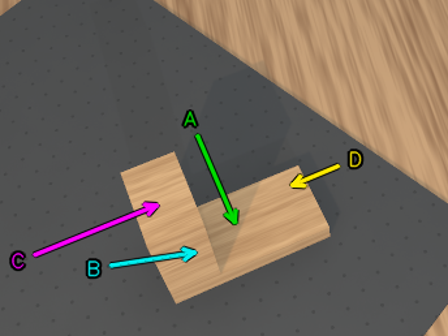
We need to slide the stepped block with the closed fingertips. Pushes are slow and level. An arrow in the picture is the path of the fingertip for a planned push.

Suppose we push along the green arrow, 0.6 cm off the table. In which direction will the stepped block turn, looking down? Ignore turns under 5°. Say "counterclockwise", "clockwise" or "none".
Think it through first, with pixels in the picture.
The push goes from [197, 135] to [235, 222].
In the picture, it goes mostly down.
The center of mass is at [200, 228]. Projected to the push's height, it's at [206, 245].
The push's line passes right of the center of mass.
Pushing down, right of the center of mass, turns it clockwise.
Answer: clockwise
